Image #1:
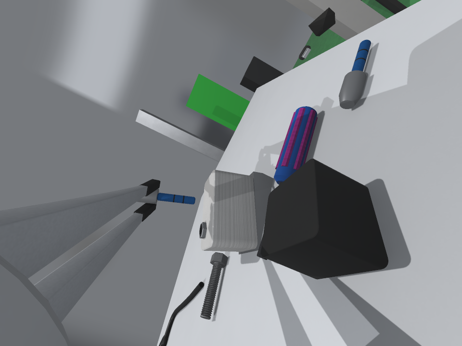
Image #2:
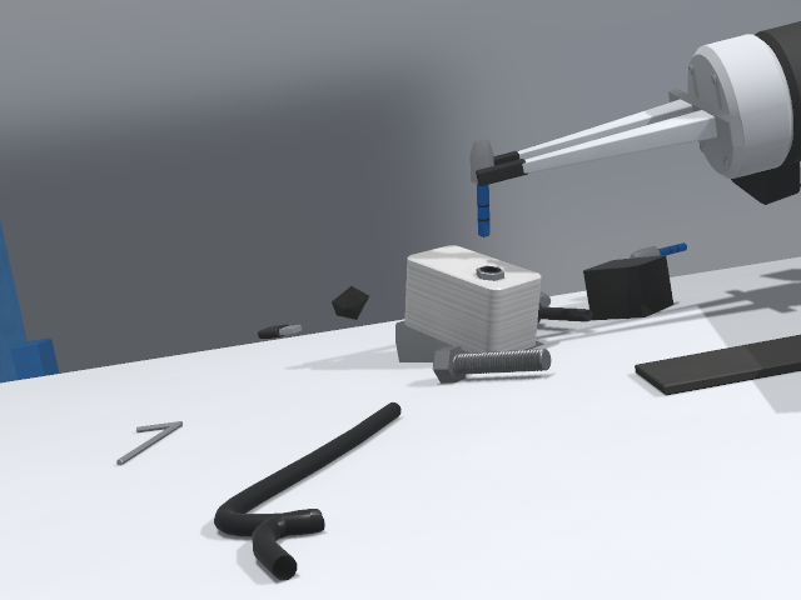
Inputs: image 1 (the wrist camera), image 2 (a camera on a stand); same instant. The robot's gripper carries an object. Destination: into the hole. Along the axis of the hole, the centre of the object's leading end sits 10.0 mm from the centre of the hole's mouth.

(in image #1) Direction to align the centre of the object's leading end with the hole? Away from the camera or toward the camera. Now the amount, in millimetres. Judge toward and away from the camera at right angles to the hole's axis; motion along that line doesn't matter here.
Away, 10.3 mm

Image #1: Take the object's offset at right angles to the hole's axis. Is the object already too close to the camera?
Yes

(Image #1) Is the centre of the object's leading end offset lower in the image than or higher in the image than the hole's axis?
Higher

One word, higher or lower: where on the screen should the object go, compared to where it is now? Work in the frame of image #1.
lower

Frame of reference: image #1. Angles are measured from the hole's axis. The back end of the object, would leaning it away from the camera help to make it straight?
No
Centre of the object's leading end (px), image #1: (195, 200)
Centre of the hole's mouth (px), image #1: (200, 230)
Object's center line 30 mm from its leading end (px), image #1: (157, 196)
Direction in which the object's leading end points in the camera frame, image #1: [0.96, 0.15, 0.22]
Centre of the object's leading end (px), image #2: (484, 235)
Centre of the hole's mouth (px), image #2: (490, 269)
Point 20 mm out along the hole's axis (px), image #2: (493, 231)
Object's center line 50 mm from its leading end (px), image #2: (481, 142)
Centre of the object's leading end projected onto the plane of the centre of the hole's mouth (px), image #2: (483, 254)
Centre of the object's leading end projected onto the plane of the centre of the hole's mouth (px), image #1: (206, 202)

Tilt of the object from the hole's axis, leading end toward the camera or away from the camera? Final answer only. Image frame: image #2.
Away
